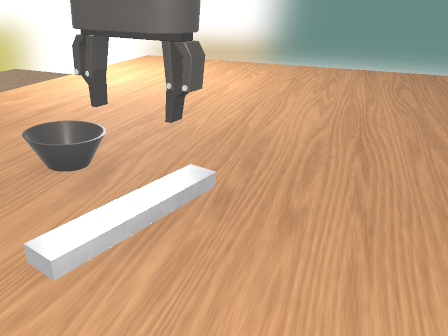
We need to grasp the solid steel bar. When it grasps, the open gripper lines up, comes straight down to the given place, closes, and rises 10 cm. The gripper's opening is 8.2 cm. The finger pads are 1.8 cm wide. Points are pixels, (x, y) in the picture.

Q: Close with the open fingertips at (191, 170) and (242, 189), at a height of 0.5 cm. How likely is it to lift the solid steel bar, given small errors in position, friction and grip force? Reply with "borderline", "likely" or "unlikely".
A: unlikely
